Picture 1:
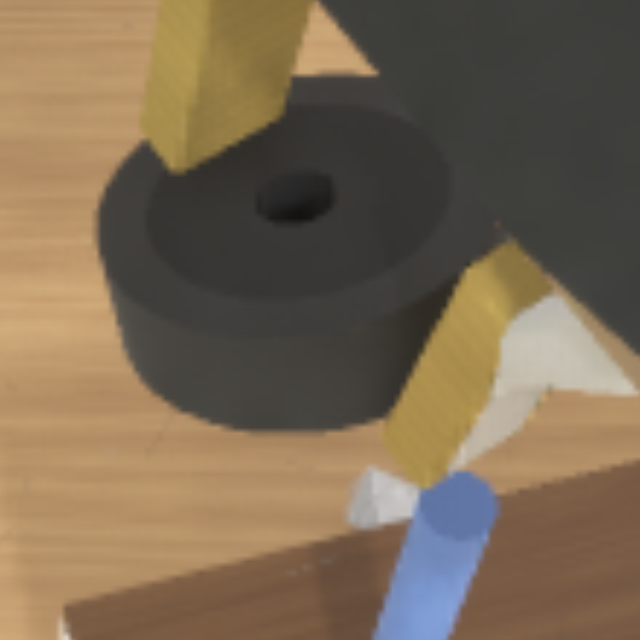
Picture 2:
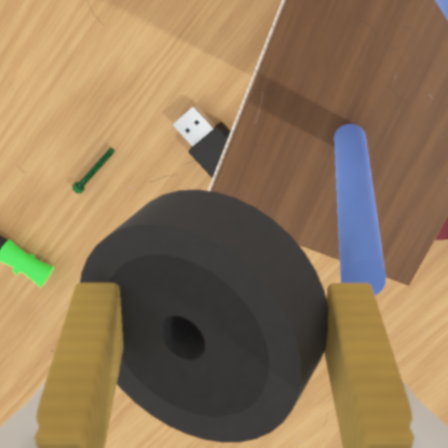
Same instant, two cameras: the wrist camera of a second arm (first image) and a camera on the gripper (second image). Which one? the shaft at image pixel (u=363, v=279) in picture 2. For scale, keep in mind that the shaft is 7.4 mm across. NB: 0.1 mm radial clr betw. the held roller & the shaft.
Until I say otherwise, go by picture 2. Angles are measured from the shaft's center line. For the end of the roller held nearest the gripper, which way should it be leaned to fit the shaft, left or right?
right
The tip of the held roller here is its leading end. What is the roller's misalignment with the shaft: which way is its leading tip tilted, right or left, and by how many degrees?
Right, 20 degrees
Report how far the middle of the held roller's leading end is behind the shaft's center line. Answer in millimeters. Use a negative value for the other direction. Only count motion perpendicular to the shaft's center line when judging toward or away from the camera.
0
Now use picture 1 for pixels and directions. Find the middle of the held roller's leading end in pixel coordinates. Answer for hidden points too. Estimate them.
(313, 300)
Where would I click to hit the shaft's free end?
(458, 504)
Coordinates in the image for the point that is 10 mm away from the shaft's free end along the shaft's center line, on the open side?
(476, 453)
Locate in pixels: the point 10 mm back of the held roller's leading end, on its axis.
(300, 217)
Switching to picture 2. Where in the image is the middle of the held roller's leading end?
(220, 293)
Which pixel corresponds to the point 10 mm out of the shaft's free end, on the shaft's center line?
(366, 317)
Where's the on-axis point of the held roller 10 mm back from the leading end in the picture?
(190, 328)
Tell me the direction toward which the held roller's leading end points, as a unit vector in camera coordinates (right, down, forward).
[0.45, -0.36, 0.82]
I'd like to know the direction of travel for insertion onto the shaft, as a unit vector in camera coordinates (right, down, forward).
[0.12, -0.39, 0.91]
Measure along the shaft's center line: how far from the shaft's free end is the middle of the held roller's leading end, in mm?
6 mm
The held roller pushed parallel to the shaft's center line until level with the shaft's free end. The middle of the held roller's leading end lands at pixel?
(225, 271)
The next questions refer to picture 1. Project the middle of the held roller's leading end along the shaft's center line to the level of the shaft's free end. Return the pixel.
(307, 334)
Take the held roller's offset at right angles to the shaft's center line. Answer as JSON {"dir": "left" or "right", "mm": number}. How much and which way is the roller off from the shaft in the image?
{"dir": "left", "mm": 18}
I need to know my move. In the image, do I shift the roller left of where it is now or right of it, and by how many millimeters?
Right of it, 18 mm
